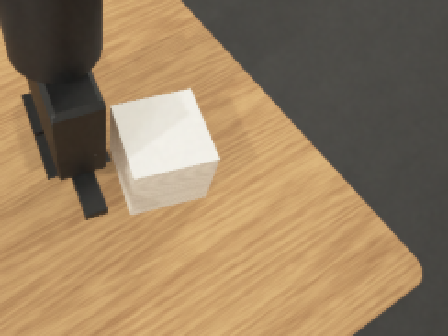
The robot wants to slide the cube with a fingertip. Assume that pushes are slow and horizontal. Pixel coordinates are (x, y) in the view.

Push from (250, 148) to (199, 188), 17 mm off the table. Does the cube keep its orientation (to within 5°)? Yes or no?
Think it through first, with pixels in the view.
In the view, it goes mostly left.
The center of mass is at (160, 153). Projected to the push's height, it's at (159, 158).
The push's line passes below the center of mass.
Pushing left, below the center of mass, turns it clockwise.
Answer: No
